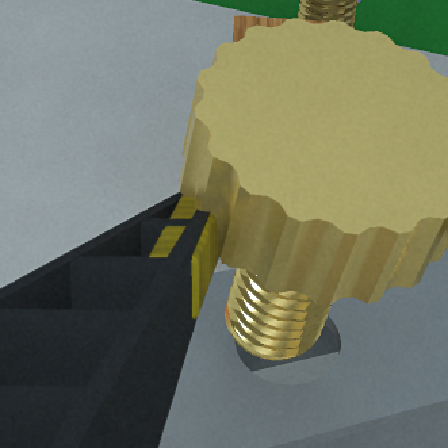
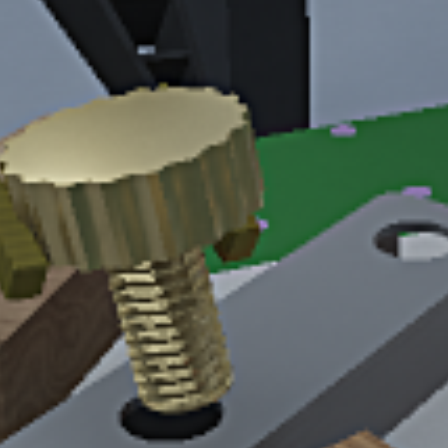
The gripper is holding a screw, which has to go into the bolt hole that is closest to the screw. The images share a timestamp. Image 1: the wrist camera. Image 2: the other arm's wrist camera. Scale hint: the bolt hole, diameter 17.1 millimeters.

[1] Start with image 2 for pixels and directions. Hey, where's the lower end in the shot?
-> (187, 389)

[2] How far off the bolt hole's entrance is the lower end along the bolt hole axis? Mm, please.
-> 4.0 mm

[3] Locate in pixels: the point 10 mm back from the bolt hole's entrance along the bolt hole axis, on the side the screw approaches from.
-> (168, 362)

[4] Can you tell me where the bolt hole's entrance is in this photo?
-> (171, 414)

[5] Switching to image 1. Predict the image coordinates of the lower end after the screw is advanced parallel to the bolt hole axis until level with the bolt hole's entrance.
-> (270, 335)

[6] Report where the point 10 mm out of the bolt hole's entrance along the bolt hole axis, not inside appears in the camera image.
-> (294, 297)

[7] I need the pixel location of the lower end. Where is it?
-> (272, 318)

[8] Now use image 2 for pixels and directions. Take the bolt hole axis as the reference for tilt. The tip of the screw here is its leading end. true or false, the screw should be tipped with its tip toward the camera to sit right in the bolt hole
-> false

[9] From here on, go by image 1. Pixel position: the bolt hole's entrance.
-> (288, 340)

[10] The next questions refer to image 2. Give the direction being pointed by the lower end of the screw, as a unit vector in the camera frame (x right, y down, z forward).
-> [0.14, 0.88, 0.45]

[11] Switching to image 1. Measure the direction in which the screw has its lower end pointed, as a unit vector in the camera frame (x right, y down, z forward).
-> [-0.25, 0.74, 0.63]

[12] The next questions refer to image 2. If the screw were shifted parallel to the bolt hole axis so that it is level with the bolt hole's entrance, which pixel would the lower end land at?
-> (188, 410)

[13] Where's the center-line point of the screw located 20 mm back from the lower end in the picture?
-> (161, 283)

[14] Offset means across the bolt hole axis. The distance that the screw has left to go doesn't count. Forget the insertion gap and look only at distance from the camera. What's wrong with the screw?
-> Too far from the camera.

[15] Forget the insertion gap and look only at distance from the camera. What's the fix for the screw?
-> Move it toward the camera.

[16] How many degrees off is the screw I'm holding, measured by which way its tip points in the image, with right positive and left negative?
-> 9°

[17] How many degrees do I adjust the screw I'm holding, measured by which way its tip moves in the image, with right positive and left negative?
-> -9°

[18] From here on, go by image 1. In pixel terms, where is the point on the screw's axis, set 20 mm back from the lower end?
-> (299, 241)

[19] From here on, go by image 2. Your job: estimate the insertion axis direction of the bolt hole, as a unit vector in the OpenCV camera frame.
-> [-0.03, 0.88, 0.46]
